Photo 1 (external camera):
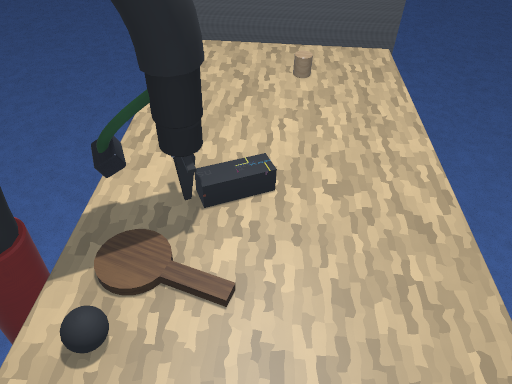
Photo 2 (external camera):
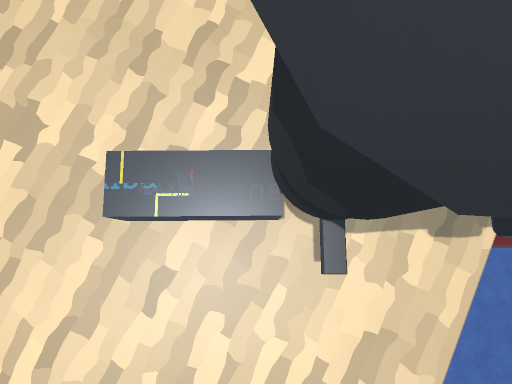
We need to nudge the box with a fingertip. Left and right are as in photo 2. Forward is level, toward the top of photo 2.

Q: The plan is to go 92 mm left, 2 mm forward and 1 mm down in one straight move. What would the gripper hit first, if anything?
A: The box
